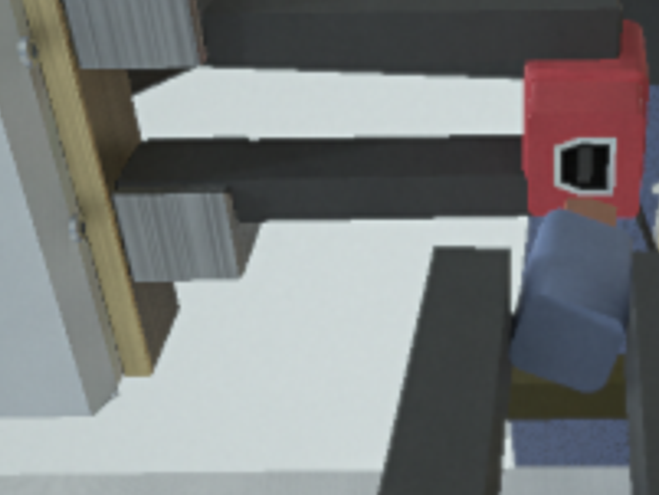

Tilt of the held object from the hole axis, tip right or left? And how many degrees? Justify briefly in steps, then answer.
Tip at [584, 222]
30 mm back along its center line: [571, 310]
If it were straight, that would be at [584, 346]
The difference has a component of 13.2 px left
At about 8.1 px/mm, that's 13.2 / 8.1 = 1.6 mm
Its rear end leans asin(1.6 / 30) = 3° that way, so its tip points right
Answer: right, 3°

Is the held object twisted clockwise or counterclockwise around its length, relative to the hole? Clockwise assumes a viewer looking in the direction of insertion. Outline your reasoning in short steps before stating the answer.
Across its tip, its midline runs from [561, 214] to [608, 230]
Matched to the hole, that would run from [560, 221] to [609, 223]
So it's rolled about 18° clockwise
Answer: clockwise

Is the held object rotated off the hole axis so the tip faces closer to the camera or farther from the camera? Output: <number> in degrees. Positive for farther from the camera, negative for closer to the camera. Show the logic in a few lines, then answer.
If it were straight, the held object would be seen about 31° from end-on
It's seen about 21° from end-on
Its rear end leans 31 - 21 = 10° closer to the camera, so its tip points farther from the camera
Answer: 10

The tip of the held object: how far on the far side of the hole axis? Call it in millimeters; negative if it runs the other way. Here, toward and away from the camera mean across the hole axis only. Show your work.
Tip at [584, 222], hole at [584, 166]
Gap along the axis ≈ 20.4 mm
Pushed straight in, it lands at [585, 158]
Its miss has a component of 8.4 px closer to the camera
Scale that way ≈ 5.37 px/mm
Offset = 8.4 / 5.37 = 1.6 mm
Answer: -1.6

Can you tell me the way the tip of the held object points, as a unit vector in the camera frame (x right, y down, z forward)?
[0.10, -0.39, 0.91]

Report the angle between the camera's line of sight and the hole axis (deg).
28°

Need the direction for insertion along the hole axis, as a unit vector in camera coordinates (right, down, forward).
[0.04, -0.55, 0.84]
